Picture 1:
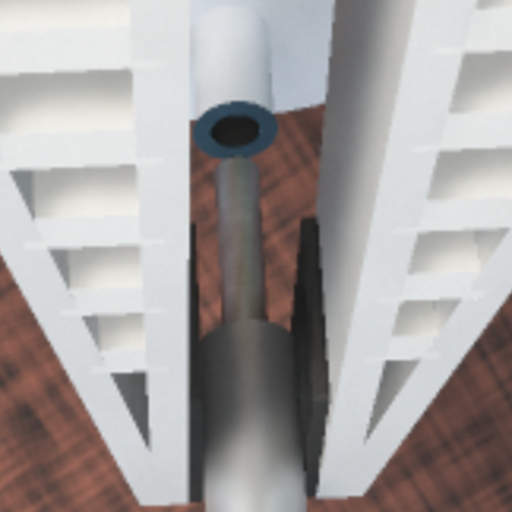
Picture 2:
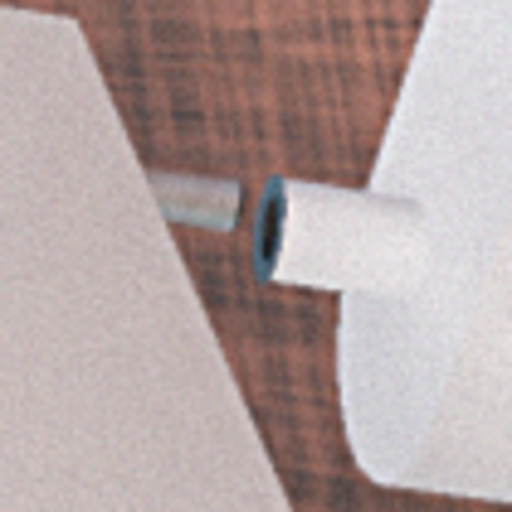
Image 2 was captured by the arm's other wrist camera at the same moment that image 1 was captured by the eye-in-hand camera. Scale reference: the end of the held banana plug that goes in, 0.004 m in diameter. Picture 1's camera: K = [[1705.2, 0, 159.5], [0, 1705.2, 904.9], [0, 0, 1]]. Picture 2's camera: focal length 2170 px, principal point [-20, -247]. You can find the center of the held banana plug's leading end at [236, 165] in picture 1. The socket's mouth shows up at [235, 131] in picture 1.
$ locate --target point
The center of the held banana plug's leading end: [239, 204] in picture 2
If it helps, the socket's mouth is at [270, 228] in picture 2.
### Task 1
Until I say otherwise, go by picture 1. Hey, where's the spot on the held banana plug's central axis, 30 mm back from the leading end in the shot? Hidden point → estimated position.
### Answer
[253, 475]

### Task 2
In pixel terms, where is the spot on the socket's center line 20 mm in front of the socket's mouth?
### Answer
[246, 335]

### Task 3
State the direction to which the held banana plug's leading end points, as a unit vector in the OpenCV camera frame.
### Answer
[-0.04, -0.97, 0.24]

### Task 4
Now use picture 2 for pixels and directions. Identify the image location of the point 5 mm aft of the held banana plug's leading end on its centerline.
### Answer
[169, 193]

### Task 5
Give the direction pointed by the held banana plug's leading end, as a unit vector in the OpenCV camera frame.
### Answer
[0.98, 0.18, 0.11]

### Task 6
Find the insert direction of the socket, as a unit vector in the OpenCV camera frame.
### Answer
[0.98, 0.18, 0.11]

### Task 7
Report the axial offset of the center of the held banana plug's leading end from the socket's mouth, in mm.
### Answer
1.9 mm

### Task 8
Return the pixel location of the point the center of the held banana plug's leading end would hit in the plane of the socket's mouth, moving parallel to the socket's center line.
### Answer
[265, 208]

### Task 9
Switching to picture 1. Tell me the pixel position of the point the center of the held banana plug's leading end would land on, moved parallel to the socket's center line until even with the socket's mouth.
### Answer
[235, 147]

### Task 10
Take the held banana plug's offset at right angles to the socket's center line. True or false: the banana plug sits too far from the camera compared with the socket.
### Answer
True
